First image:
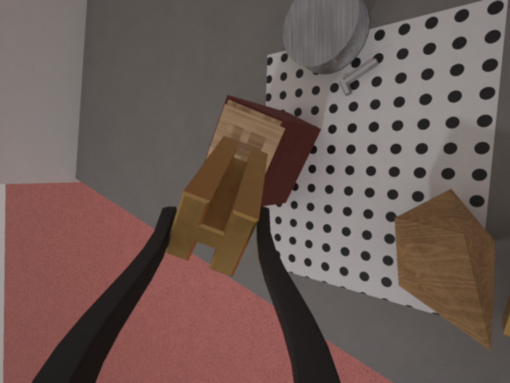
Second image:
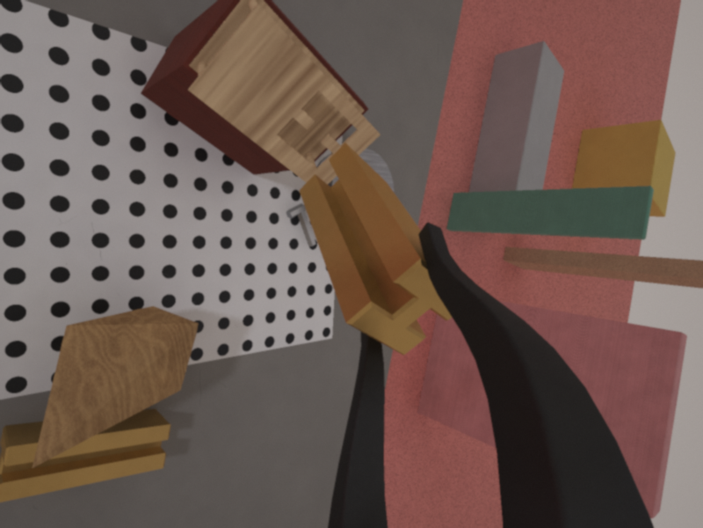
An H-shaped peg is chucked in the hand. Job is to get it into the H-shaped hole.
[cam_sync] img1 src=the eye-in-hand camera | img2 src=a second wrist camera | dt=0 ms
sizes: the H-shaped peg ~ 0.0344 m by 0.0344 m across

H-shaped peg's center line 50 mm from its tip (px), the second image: [371, 236]

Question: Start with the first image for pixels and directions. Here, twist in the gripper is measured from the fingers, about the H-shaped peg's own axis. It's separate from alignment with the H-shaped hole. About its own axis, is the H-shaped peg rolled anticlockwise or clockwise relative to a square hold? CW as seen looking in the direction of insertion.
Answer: Clockwise

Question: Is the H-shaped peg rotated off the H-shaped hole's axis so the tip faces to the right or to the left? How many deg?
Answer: Right, 4.6°

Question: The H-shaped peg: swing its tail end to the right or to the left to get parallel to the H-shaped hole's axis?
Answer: Right

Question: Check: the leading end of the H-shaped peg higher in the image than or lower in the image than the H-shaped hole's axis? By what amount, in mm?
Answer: Higher, 2 mm

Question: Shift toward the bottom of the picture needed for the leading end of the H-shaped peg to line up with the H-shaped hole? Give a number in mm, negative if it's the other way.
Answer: 2

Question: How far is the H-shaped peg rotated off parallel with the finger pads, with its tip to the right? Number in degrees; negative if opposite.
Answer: 4.6
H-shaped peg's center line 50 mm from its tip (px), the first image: [227, 192]
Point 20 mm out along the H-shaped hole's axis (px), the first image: [239, 154]
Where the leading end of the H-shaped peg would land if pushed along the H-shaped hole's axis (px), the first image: [241, 146]
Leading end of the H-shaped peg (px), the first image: [238, 165]
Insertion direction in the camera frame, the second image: [-0.26, -0.67, 0.69]
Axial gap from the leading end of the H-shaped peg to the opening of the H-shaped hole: 59 mm
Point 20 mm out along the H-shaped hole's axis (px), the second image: [324, 147]
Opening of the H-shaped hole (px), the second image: [318, 132]

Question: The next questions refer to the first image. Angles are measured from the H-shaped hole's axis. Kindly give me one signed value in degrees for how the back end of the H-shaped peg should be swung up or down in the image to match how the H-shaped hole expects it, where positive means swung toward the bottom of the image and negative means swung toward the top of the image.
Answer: -1.9°
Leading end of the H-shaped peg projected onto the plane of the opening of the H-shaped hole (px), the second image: [320, 135]
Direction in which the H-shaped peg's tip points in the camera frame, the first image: [0.08, -0.41, 0.91]
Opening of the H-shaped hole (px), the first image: [240, 148]
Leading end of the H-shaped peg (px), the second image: [343, 185]
